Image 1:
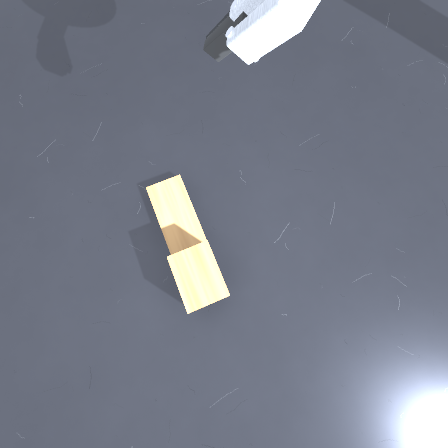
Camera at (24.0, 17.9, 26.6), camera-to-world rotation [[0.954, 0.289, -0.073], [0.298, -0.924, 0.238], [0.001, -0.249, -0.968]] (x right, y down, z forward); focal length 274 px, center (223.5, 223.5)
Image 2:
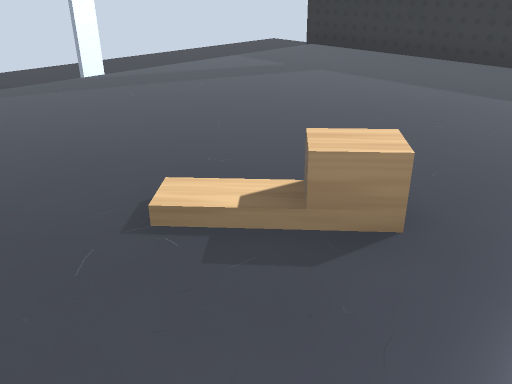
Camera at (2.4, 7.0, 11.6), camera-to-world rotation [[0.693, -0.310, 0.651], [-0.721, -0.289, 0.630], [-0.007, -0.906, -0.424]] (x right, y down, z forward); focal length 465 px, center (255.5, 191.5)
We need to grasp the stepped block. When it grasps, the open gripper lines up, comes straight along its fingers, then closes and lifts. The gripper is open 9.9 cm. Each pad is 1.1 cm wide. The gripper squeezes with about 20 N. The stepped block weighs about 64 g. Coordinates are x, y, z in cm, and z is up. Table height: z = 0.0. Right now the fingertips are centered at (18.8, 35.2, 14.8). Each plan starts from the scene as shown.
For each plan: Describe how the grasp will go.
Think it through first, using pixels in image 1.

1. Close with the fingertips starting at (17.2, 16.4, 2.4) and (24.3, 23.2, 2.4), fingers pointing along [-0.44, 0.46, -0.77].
Open fingertips: (141, 287) and (243, 237)
Their height above the table: 2.4 cm
Way in: clear.
The fingers overlap it by 2.8 cm from their tips.
Width at the pads: 3.7 cm
Once gripped, the pads press on it head-on.
Weight: about 64 g
Center of mass: (192, 257)
The pads can hold that.
Answer: It's held firmly, and lifts cleanly.

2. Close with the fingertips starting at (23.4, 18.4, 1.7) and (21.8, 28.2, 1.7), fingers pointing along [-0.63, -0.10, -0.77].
Open fingertips: (218, 287) and (233, 184)
Their height above the table: 1.7 cm
Way in: a finger hits the stepped block at (229, 295).
Answer: A finger hits the stepped block on the way in.
